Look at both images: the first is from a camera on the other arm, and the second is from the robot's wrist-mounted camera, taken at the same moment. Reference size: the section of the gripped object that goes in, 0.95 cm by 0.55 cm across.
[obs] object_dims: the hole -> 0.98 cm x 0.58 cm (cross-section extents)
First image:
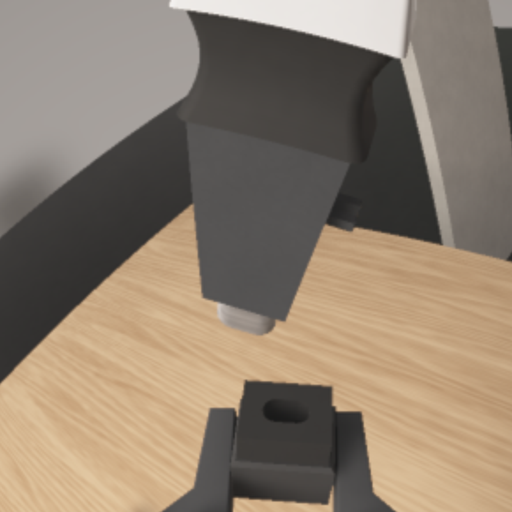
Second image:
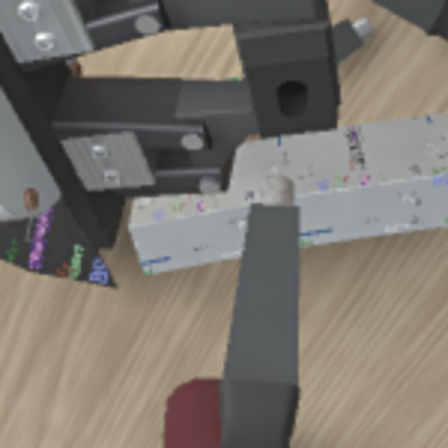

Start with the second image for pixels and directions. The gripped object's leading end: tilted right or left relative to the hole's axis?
Right

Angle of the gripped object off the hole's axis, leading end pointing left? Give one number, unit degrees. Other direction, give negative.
-8

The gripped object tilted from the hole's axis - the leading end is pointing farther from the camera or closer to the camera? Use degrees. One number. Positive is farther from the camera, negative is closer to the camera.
-8

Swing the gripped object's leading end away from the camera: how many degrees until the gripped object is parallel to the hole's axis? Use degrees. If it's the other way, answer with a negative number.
8

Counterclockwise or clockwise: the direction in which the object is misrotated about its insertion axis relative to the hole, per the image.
clockwise

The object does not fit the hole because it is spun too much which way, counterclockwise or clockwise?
clockwise

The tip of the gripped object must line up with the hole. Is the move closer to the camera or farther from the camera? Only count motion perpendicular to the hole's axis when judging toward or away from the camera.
Farther

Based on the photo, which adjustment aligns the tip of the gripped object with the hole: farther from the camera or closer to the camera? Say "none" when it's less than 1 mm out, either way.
Farther

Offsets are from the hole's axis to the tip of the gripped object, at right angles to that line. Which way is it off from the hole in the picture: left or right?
Left
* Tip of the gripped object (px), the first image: [246, 318]
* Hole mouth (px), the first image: [286, 411]
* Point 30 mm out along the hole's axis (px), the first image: [291, 301]
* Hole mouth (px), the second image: [293, 99]
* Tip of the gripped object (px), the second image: [277, 190]
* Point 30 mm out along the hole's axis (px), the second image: [306, 217]
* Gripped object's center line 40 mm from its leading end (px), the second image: [257, 420]
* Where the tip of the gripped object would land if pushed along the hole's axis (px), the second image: [267, 75]
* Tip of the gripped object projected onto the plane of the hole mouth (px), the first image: [250, 424]

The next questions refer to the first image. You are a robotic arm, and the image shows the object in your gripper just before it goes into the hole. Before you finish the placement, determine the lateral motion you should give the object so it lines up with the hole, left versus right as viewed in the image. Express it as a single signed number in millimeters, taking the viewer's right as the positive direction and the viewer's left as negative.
+7.2 mm
